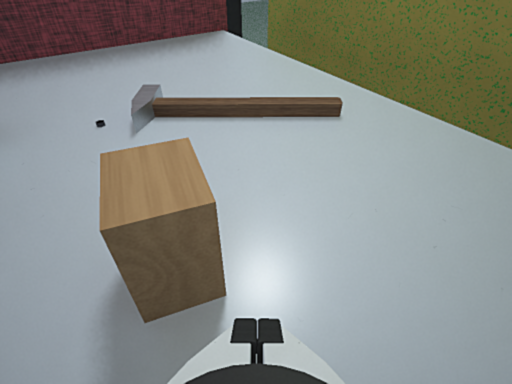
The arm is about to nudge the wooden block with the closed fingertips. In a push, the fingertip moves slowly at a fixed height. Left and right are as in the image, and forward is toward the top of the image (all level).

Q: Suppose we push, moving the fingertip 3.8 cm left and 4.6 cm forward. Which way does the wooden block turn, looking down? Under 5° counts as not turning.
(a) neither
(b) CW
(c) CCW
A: a

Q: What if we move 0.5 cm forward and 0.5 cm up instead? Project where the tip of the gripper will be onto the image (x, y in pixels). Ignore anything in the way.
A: (257, 324)

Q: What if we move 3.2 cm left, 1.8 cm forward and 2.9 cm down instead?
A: (201, 330)

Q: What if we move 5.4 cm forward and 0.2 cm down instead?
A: (256, 250)

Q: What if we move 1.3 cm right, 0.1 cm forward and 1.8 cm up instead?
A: (287, 317)

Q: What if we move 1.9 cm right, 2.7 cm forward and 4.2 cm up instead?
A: (298, 234)

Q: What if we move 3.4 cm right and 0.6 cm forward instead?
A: (327, 326)

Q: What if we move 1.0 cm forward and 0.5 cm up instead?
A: (256, 312)

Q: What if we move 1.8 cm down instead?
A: (256, 355)
